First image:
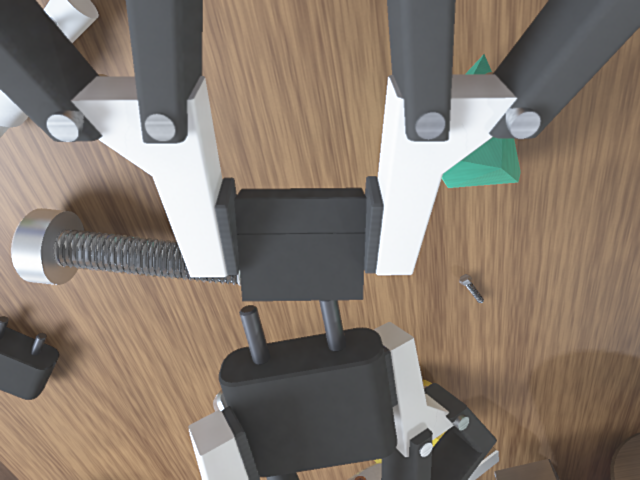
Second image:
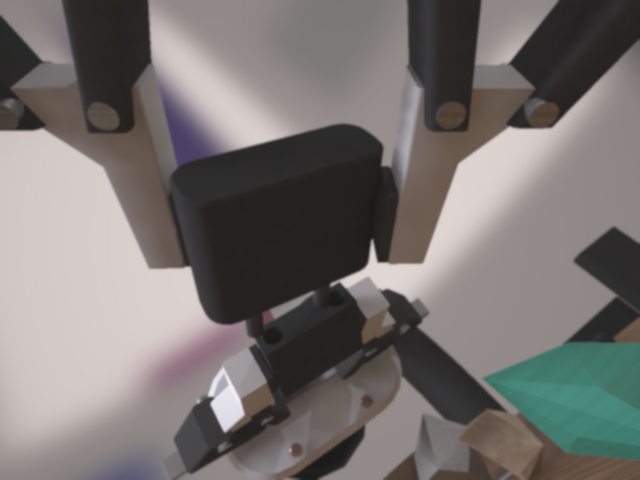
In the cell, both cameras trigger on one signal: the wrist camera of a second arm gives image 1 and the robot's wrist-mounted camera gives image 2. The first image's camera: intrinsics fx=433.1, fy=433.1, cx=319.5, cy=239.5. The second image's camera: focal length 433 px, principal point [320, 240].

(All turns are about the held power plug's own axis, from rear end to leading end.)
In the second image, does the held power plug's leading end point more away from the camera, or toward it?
Away

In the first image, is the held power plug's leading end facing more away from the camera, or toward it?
Toward

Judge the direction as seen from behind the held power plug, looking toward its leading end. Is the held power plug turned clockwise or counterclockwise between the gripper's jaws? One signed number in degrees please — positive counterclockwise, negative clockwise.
28

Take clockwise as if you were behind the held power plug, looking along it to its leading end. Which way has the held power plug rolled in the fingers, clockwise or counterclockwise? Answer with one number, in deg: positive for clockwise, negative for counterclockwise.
-28

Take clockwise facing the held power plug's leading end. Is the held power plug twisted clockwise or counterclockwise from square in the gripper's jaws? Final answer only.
Clockwise
